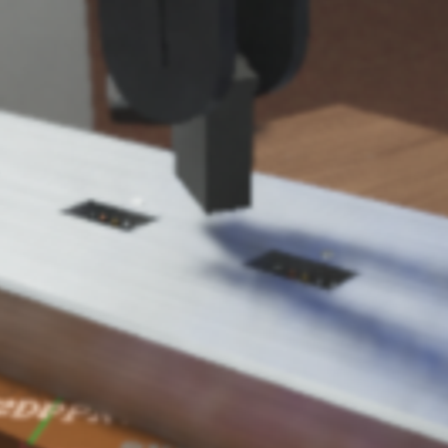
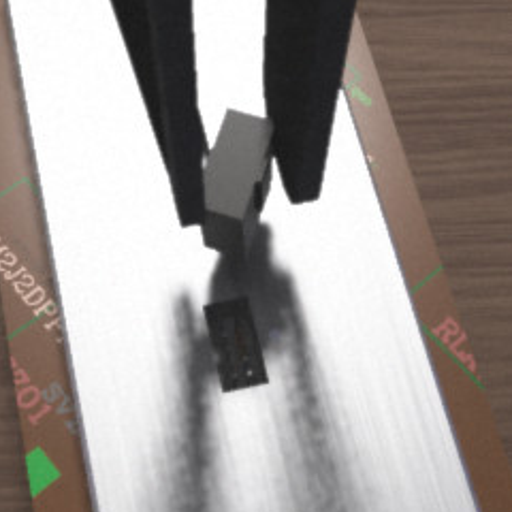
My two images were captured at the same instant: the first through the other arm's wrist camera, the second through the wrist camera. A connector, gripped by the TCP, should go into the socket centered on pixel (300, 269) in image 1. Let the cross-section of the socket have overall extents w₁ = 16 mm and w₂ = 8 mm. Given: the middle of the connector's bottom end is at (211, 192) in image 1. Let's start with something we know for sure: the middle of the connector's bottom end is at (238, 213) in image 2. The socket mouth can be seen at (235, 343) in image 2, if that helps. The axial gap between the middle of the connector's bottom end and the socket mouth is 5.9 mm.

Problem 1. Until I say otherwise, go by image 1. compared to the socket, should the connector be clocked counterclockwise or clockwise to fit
counterclockwise
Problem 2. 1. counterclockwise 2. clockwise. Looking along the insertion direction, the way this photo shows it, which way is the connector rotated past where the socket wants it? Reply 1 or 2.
2
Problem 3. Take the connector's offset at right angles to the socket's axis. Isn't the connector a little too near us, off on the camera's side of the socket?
No
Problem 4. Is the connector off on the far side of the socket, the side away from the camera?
Yes
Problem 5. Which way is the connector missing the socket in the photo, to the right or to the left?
It's missing it to the left.
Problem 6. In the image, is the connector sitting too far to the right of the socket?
No
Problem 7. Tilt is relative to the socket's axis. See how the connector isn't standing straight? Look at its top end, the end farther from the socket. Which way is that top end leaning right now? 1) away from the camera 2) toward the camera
2
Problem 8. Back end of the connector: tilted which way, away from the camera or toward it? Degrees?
Toward the camera, 5°
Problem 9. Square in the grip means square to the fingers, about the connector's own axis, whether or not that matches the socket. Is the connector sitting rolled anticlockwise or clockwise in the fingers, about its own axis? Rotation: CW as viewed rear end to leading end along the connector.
Clockwise
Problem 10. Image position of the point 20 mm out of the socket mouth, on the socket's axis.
(300, 135)
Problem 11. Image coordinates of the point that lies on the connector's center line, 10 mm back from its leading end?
(211, 131)
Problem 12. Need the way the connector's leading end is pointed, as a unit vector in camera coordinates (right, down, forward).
[-0.04, 0.88, 0.47]
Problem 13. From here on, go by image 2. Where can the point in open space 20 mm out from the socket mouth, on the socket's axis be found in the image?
(235, 298)
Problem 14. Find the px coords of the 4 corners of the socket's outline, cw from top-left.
(202, 305), (247, 295), (269, 383), (222, 393)
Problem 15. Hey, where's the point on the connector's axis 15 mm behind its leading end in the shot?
(235, 178)
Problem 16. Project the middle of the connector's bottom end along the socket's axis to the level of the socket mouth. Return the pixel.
(238, 228)
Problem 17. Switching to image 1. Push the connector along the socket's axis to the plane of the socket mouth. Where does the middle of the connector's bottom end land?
(212, 228)
